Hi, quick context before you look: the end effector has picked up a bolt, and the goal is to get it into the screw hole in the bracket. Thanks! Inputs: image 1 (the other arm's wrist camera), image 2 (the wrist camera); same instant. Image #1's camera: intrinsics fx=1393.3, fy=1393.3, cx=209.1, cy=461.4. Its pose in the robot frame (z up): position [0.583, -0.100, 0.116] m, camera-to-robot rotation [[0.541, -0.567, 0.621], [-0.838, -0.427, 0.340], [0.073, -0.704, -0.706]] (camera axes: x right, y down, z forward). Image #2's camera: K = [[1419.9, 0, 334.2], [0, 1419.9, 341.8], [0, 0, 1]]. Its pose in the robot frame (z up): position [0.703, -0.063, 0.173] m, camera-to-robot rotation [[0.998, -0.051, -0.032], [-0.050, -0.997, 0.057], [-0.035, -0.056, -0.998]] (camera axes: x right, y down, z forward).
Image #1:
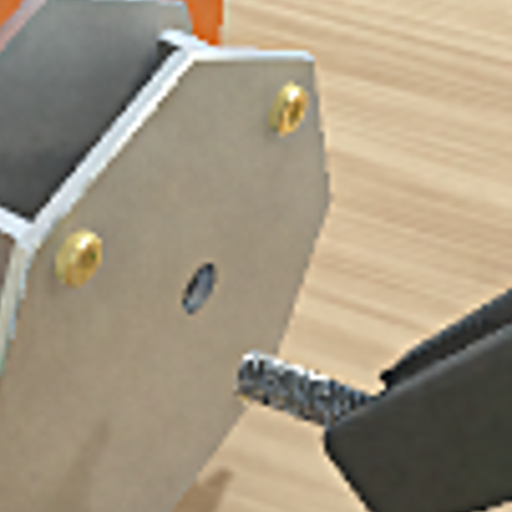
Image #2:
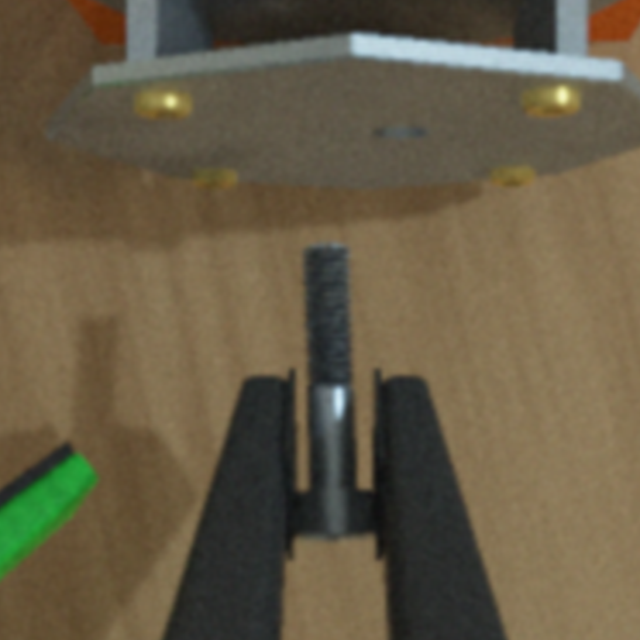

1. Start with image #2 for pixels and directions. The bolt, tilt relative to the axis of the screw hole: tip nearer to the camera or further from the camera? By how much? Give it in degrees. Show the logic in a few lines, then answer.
If it were straight, the bolt would be seen about 83° from end-on
It's seen about 76° from end-on
Its back end leans 83 - 76 = 7° nearer to the camera, so its tip points further from the camera
=> further, 7°
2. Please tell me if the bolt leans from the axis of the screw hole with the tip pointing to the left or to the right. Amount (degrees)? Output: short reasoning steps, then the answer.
Tip at (326, 248)
30 mm back along its center line: (333, 500)
If it were straight, that would be at (326, 500)
The difference has a component of 8.5 px to the right
At about 8.54 px/mm, that's 8.5 / 8.54 = 1.0 mm
Its back end leans asin(1.0 / 30) = 2° that way, so its tip points to the left
=> left, 2°
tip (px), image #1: (247, 372)
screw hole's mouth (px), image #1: (199, 288)
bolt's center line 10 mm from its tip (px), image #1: (318, 399)
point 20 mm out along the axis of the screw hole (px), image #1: (330, 354)
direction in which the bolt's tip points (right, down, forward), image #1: [-0.83, -0.35, 0.43]
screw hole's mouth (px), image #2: (401, 132)
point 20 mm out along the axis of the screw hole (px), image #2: (402, 299)
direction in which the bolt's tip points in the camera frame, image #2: [-0.03, -0.99, 0.17]
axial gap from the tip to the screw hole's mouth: 13.8 mm
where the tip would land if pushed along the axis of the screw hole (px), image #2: (326, 133)
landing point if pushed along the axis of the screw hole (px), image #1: (157, 324)
